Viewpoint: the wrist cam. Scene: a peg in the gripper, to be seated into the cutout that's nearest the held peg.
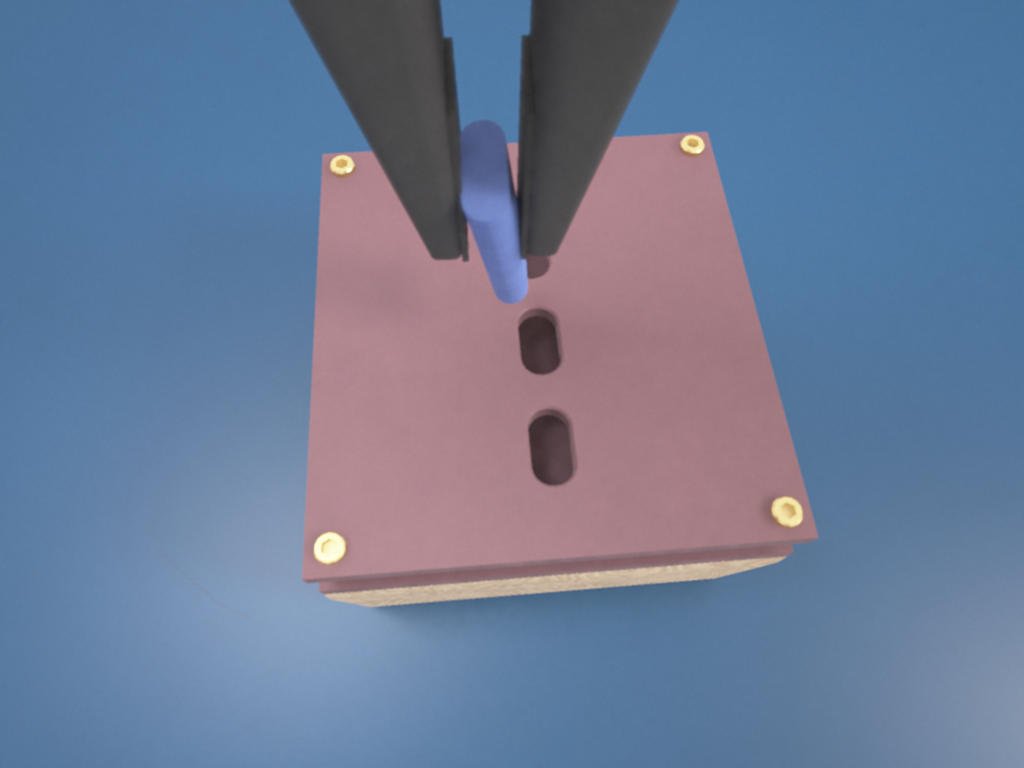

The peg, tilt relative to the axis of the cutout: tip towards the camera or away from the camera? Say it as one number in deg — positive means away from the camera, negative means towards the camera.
+17

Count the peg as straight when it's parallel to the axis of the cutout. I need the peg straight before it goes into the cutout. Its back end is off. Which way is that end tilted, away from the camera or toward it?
Toward the camera.

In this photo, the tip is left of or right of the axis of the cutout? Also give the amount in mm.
Left, 7.0 mm

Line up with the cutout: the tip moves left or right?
Right

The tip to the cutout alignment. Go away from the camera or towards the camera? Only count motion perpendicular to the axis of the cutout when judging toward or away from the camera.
Towards

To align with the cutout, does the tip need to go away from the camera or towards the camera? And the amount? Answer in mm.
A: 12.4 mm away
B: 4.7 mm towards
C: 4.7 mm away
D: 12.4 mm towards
B

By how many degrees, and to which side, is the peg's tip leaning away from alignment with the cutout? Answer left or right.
4 degrees, right

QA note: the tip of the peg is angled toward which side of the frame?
Right

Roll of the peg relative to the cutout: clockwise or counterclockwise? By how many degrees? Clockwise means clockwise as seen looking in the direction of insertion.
Clockwise, 2 degrees
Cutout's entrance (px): (539, 339)
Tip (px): (509, 267)
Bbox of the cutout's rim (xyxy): [517, 307, 561, 373]
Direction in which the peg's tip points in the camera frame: [0.08, 0.15, 0.99]
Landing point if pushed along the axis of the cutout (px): (509, 320)
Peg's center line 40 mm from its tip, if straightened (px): (509, 114)
